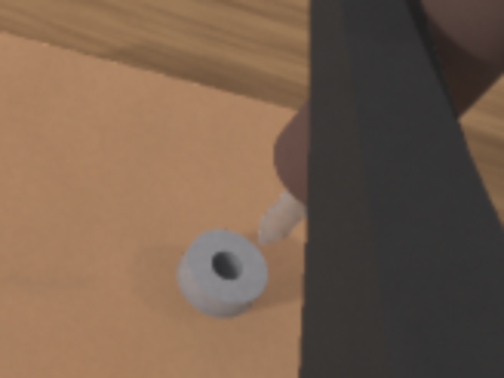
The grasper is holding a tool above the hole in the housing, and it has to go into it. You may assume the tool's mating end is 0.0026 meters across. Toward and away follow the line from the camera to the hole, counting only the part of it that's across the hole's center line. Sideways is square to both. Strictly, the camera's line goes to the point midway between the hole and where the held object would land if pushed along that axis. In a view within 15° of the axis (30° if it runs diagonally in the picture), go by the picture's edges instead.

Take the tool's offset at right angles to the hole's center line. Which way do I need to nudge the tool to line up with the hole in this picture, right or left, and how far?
Left, 1 mm
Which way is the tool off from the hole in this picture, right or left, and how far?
Right, 1 mm
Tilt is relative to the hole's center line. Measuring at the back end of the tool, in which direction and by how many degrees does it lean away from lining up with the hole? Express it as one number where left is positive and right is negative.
-2°
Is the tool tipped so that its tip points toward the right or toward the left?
Its tip points toward the left.
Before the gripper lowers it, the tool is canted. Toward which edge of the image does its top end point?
Right
